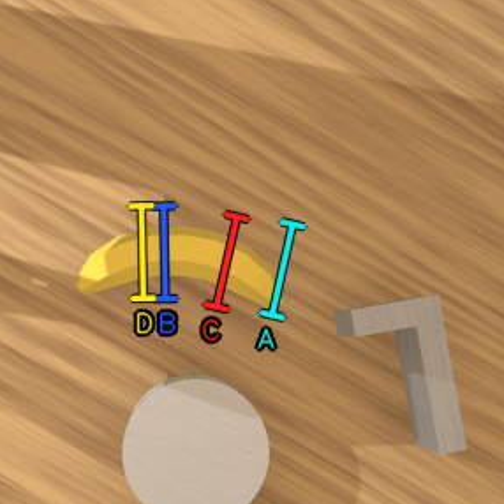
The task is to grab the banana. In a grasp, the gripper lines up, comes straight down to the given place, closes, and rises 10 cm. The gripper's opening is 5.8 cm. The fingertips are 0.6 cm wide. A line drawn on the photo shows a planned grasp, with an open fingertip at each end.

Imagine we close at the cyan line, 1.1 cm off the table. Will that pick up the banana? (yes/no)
no
